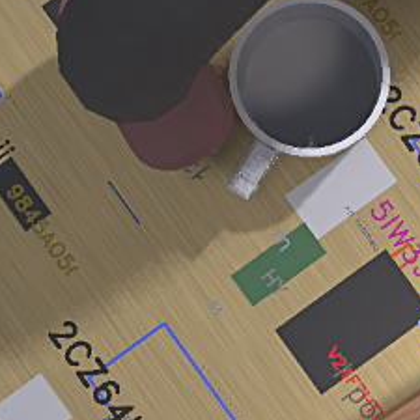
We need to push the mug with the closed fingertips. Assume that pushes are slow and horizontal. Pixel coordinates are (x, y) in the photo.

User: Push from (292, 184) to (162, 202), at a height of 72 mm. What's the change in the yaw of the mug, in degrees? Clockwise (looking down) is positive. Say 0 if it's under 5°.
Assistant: 19
